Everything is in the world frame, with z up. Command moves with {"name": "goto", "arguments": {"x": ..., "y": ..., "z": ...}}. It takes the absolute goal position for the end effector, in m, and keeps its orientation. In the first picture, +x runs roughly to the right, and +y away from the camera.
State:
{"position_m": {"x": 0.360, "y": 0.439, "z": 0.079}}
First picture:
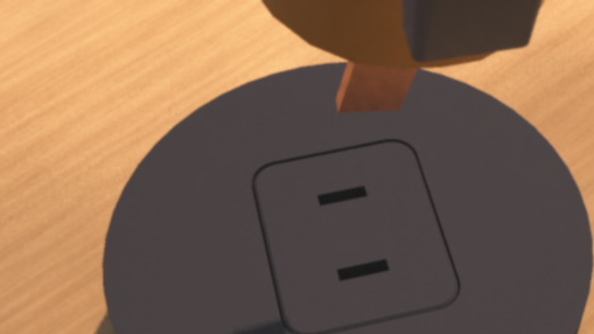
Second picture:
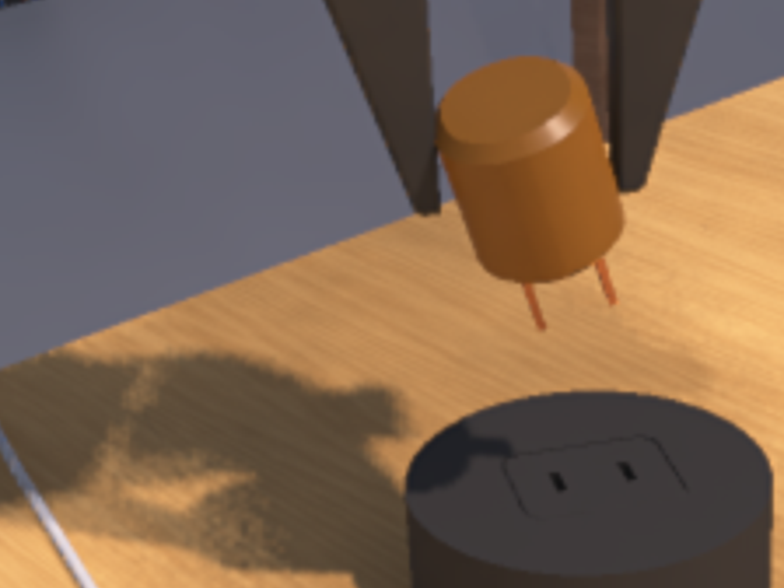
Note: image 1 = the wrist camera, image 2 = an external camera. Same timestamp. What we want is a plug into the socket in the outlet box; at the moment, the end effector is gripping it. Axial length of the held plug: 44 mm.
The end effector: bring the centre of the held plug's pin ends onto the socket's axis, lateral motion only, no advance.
{"name": "goto", "arguments": {"x": 0.358, "y": 0.441, "z": 0.079}}
